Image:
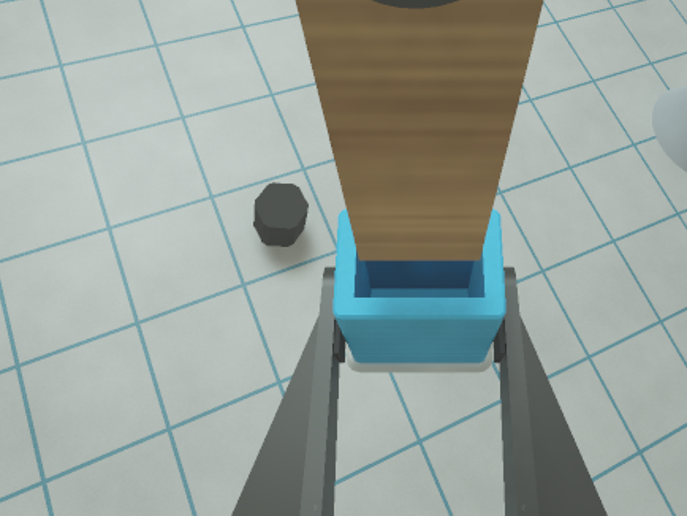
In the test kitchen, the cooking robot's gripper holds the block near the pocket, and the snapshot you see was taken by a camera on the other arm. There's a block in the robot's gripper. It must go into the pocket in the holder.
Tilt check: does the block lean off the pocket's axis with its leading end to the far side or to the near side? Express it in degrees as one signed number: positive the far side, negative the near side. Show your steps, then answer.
If it were straight, the block would be seen about 21° from end-on
It's seen about 21° from end-on
Its back end leans 21 - 21 = 0°
Answer: 0
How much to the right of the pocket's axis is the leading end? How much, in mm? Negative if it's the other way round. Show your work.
Leading end at [419, 233], pocket at [419, 261]
Gap along the axis ≈ 12.0 mm
Pushed straight in, it lands at [419, 261]
Its miss has a component of 0.0 px left
Scale that way ≈ 6.54 px/mm
Offset = 0.0 / 6.54 = 0.0 mm
Answer: 0.0
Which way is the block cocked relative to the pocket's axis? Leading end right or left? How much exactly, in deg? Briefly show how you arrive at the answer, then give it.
Leading end at [419, 233]
30 mm back along its center line: [419, 125]
If it were straight, that would be at [419, 125]
The difference has a component of 0.0 px left
At about 10.15 px/mm, that's 0.0 / 10.15 = 0.0 mm
Its back end leans asin(0.0 / 30) = 0° that way
Answer: 0°
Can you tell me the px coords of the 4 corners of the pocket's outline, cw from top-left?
[357, 226], [481, 226], [484, 297], [353, 297]
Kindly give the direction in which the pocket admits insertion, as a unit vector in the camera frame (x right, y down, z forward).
[0.00, 0.45, 0.89]
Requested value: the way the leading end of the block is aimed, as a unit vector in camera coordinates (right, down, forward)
[0.00, 0.45, 0.89]
